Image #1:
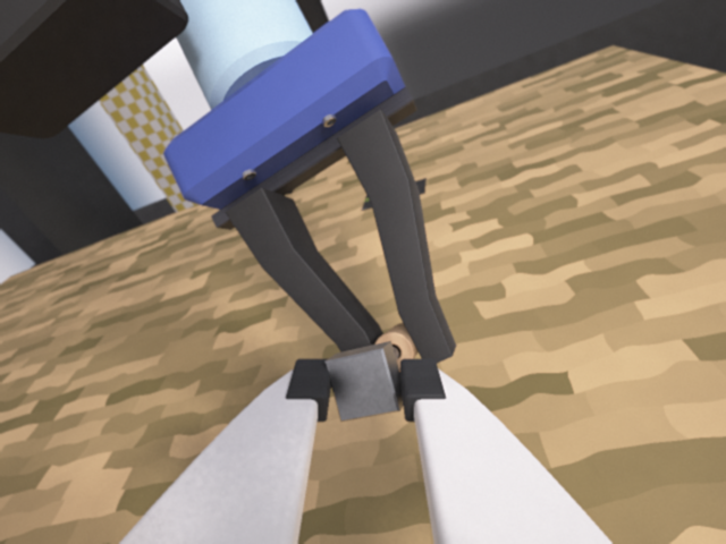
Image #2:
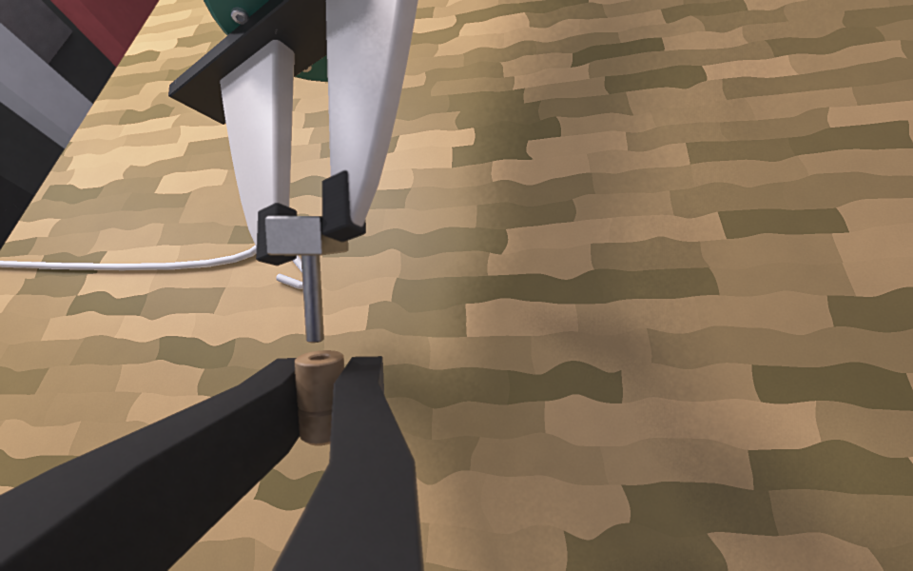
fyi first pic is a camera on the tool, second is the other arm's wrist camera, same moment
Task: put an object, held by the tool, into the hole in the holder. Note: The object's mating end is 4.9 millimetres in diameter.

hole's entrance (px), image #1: (392, 352)
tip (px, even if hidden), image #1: (391, 353)
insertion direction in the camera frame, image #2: [0.01, 0.99, 0.14]
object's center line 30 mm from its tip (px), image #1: (365, 381)
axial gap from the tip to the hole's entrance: 4.7 mm
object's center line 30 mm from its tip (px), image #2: (309, 233)
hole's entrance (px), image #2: (319, 356)
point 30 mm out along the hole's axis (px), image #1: (368, 378)
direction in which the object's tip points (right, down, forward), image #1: [0.27, -0.05, 0.96]
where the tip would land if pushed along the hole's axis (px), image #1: (394, 350)
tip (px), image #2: (315, 341)

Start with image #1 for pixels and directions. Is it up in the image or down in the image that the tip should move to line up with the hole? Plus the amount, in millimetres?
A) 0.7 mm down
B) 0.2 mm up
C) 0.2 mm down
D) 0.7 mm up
A

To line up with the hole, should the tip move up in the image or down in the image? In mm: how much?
down, 0.7 mm
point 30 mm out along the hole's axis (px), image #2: (313, 250)
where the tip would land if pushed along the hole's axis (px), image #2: (316, 357)

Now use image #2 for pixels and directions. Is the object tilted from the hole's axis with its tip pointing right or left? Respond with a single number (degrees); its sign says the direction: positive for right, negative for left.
0

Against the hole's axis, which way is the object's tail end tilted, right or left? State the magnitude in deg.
0°
